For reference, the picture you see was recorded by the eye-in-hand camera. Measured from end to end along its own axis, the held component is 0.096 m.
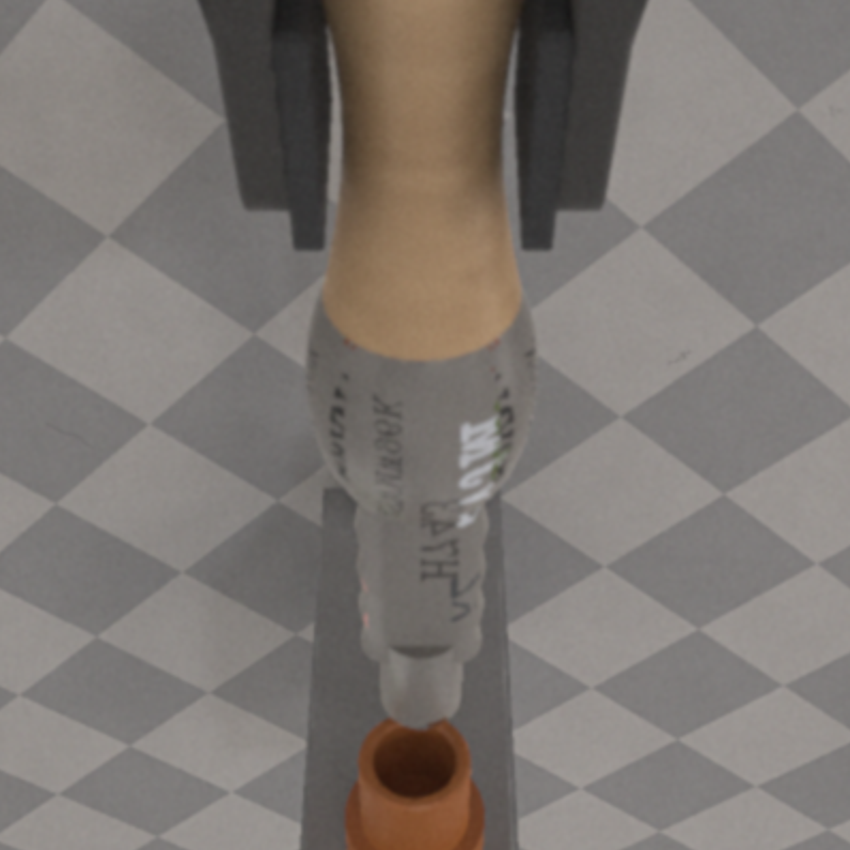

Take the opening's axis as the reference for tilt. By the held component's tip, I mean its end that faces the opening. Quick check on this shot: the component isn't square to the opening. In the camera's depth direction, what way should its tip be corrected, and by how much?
Toward the camera, 2.0°
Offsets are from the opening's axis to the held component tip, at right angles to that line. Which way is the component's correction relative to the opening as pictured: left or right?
Left
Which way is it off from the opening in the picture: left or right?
Right
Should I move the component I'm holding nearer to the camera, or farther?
I should move it nearer.
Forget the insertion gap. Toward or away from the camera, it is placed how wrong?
Too far away from the camera
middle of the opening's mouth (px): (414, 758)
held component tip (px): (421, 695)
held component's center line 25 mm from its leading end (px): (421, 562)
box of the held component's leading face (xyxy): [383, 663, 458, 728]
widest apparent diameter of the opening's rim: 84 px
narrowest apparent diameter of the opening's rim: 73 px
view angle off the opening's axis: 31.6 degrees
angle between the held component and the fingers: 7.8 degrees
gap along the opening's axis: 6.1 mm
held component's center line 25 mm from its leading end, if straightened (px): (421, 555)
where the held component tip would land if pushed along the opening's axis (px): (421, 725)
